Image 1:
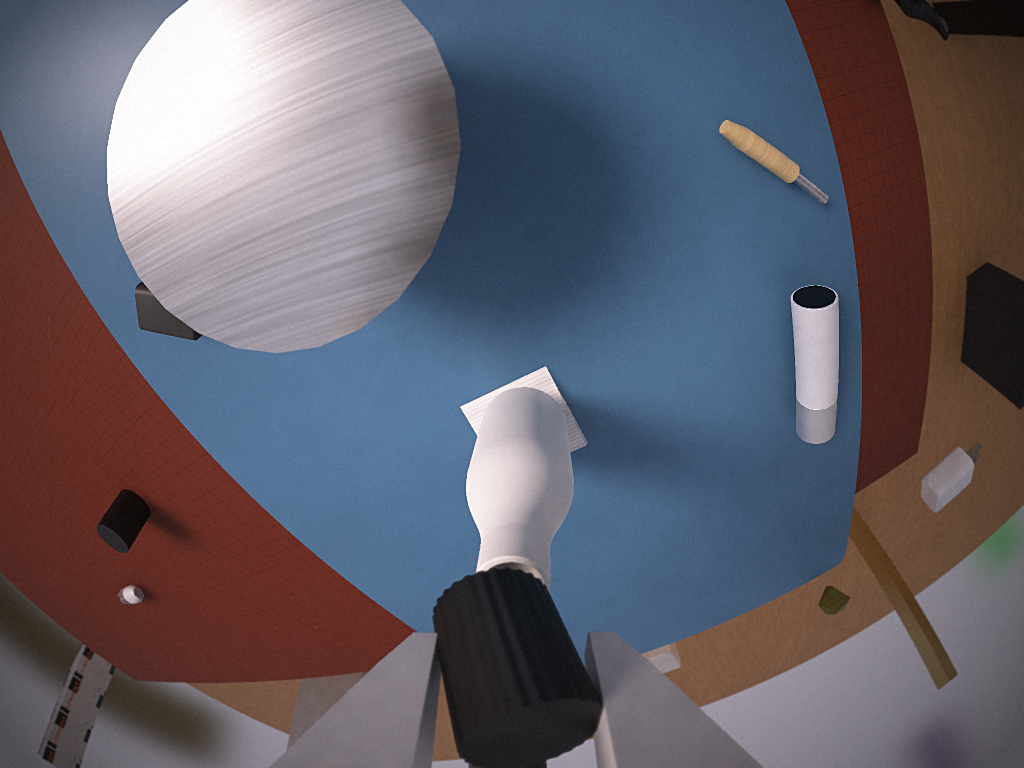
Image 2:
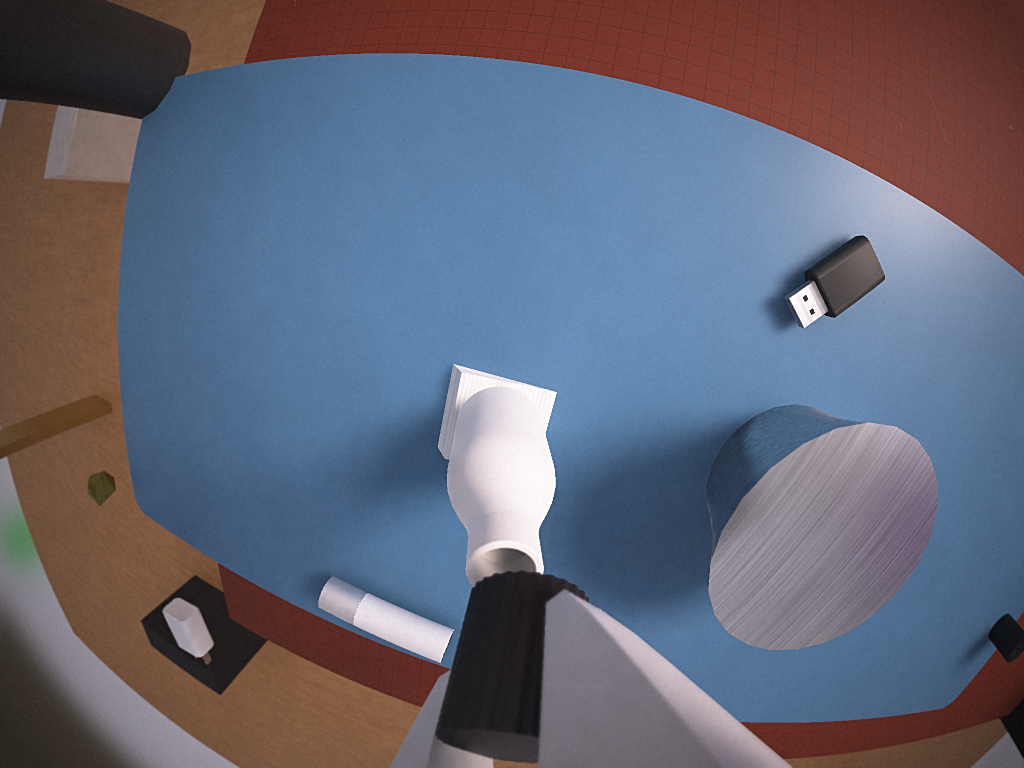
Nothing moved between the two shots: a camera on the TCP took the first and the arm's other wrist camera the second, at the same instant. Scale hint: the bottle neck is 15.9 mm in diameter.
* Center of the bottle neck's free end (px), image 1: (512, 584)
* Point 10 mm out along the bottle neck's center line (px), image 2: (506, 606)
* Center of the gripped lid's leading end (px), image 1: (492, 611)
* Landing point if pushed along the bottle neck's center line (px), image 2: (526, 569)
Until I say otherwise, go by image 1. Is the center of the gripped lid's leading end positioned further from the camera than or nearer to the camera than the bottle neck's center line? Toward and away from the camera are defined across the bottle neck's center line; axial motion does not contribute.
Nearer
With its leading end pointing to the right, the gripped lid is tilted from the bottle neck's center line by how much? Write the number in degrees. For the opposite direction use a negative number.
-17
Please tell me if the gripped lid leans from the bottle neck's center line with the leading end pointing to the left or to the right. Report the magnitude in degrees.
17° left
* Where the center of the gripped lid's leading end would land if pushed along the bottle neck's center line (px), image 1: (496, 573)
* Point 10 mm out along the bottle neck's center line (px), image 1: (509, 620)
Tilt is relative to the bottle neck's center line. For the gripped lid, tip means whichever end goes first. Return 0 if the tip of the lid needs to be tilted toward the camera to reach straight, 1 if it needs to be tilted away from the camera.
0
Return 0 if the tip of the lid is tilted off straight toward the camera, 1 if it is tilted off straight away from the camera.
1
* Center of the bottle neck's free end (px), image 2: (504, 571)
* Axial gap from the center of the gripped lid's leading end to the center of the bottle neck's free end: 10.4 mm
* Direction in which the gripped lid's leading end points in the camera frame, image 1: [-0.25, -0.32, 0.92]
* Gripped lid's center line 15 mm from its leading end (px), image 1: (511, 673)
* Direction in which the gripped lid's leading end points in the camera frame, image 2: [0.14, -0.51, 0.85]
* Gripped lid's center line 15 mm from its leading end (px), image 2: (519, 677)
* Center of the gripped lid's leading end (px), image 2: (530, 604)
